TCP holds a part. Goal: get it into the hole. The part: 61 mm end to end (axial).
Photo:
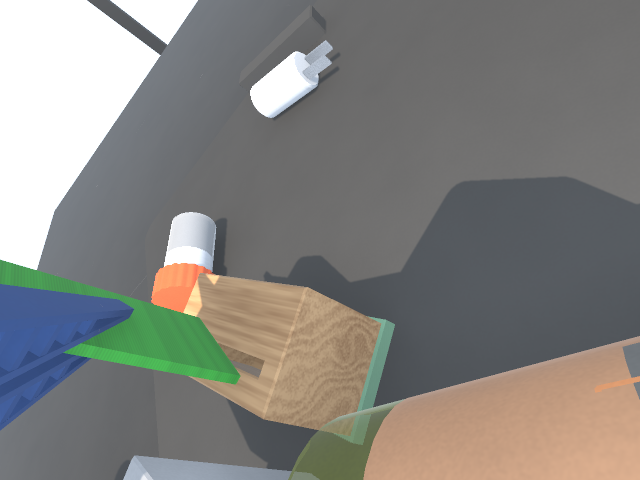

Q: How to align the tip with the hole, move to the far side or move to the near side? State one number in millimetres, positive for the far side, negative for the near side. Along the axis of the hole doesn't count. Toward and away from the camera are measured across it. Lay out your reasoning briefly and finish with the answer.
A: Tip at (216, 347), hole at (227, 354)
Gap along the axis ≈ 3.4 mm
Pushed straight in, it lands at (225, 350)
Its miss has a component of 3.5 px to the far side
Scale that way ≈ 1.73 px/mm
Offset = 3.5 / 1.73 = 2.0 mm
So: -2.0

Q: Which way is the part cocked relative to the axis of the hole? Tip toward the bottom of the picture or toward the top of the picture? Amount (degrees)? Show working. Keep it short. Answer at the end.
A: Tip at (216, 347)
30 mm back along its center line: (121, 324)
If it were straight, that would be at (123, 319)
The difference has a component of 5.5 px toward the bottom of the picture
At about 3.97 px/mm, that's 5.5 / 3.97 = 1.4 mm
Its tail end leans asin(1.4 / 30) = 3° that way, so its tip points toward the top of the picture
So: 3° up

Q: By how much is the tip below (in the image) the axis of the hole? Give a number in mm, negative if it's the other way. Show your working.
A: Tip at (216, 347), hole at (227, 354)
Gap along the axis ≈ 3.4 mm
Pushed straight in, it lands at (225, 350)
Its miss has a component of 3.6 px toward the top of the picture
Scale that way ≈ 3.35 px/mm
Offset = 3.6 / 3.35 = 1.1 mm
So: -1.1

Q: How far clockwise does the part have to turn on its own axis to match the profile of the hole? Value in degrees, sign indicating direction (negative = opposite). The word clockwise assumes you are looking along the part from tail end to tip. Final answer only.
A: -19
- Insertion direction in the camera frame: [0.68, 0.41, 0.61]
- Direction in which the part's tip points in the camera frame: [0.68, 0.36, 0.64]
